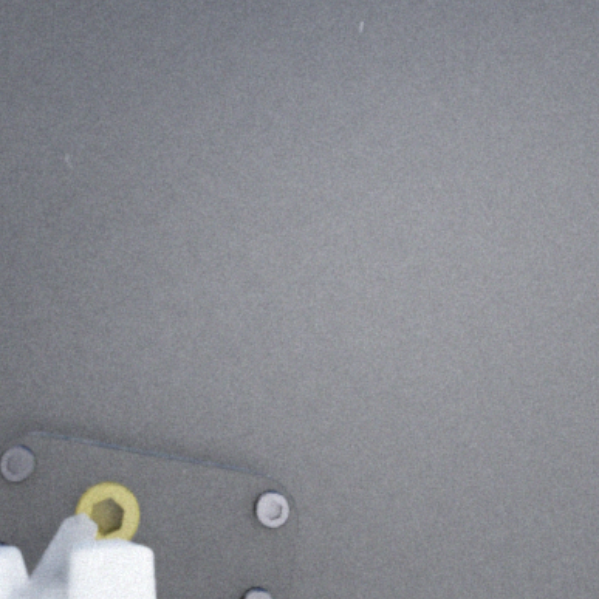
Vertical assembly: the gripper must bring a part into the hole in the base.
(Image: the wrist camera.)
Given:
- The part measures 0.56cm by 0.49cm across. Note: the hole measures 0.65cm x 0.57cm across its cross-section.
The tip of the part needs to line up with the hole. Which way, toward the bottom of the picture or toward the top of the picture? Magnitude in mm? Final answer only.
Down, 0.4 mm

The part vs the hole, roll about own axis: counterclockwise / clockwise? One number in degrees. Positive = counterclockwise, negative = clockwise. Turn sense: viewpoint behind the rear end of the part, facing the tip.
-1
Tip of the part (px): (79, 531)
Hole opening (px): (107, 516)
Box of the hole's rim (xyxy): [89, 497, 124, 535]
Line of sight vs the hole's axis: 8°
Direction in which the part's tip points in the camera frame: [-0.07, 0.23, 0.97]

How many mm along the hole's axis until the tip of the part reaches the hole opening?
Can't tell exactly from nearly end-on: about 14 to 29 mm. A side view would help.
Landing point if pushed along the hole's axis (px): (86, 514)
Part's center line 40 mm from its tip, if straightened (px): (50, 598)
